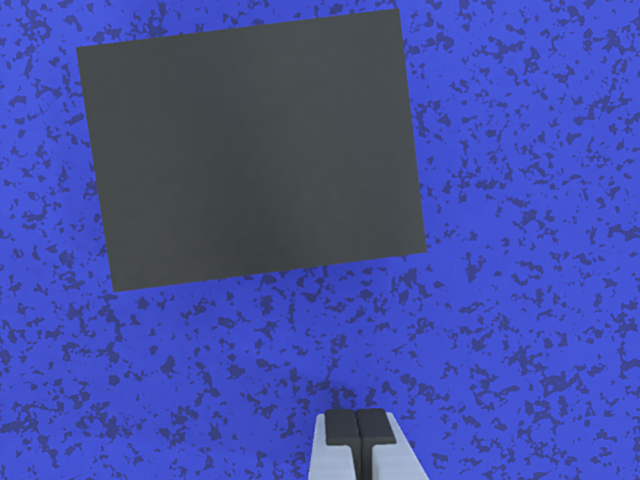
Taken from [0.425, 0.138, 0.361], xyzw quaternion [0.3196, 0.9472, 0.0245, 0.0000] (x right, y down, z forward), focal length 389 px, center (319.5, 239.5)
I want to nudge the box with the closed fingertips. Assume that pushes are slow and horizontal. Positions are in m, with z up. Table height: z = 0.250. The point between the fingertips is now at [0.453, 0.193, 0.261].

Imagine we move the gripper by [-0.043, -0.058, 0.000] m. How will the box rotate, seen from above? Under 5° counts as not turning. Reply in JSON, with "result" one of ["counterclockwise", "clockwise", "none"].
{"result": "counterclockwise"}

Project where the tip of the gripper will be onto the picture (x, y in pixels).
[350, 176]

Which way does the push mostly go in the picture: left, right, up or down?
up
